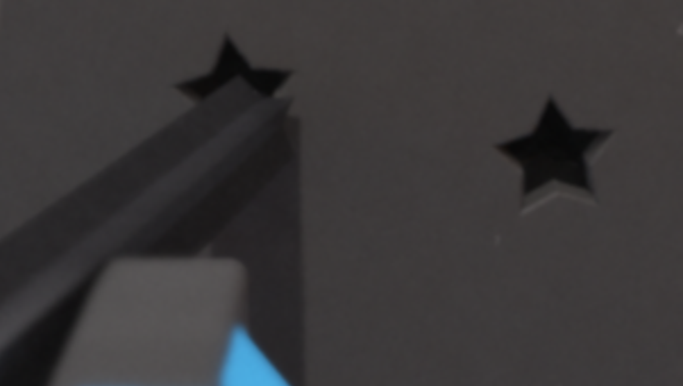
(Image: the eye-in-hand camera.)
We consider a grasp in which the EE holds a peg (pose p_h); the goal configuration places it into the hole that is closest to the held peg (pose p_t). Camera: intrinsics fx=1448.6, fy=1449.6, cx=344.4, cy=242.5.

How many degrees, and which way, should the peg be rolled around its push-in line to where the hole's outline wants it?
11° clockwise.
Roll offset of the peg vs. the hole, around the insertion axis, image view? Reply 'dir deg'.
ccw 11
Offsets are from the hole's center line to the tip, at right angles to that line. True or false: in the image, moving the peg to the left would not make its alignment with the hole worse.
True
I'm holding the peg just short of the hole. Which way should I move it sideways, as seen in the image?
Left.
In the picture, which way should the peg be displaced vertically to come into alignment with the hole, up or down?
Up
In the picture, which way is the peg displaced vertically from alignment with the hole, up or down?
Down
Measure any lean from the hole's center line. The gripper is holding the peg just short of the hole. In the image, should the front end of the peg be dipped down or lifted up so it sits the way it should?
up
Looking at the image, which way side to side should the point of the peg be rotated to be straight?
Left
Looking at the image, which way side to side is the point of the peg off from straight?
Right
